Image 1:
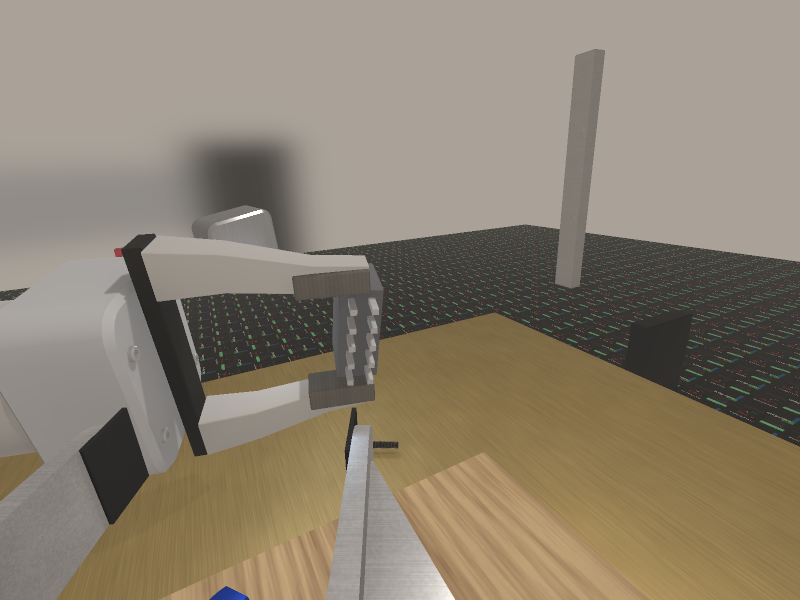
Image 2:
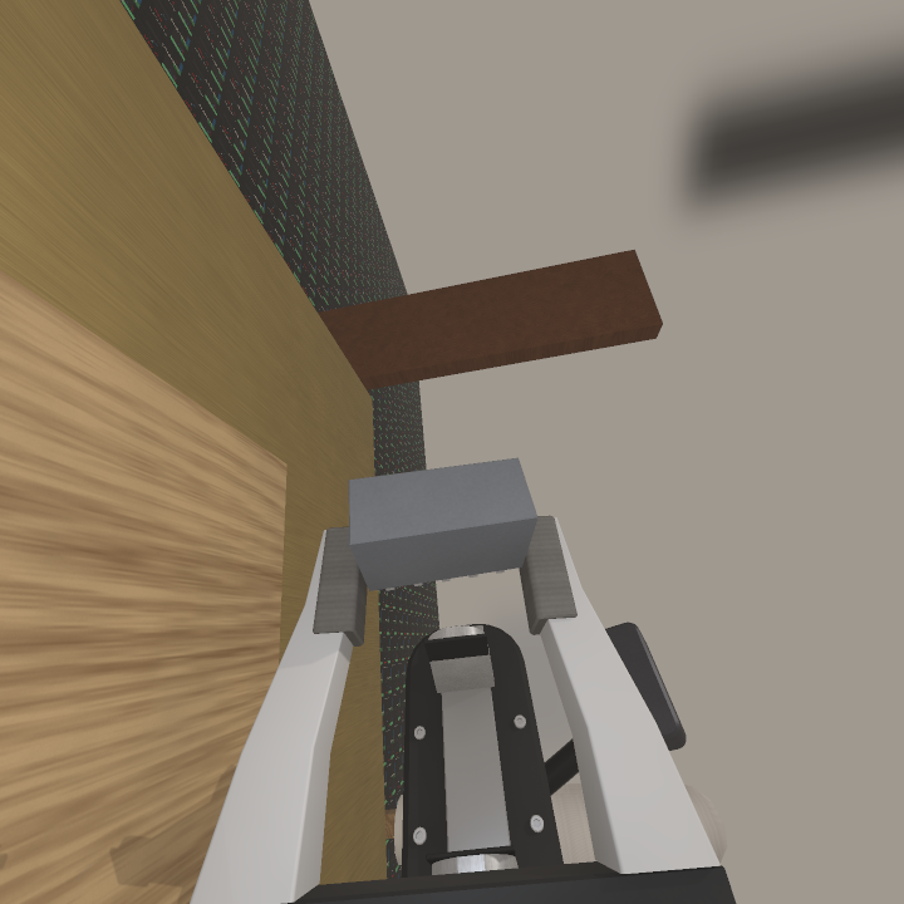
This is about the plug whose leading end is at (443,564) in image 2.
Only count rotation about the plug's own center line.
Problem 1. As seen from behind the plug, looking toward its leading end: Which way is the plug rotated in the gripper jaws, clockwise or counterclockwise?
counterclockwise

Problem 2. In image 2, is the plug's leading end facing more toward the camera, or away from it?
away

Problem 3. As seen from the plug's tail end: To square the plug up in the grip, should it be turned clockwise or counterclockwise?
clockwise
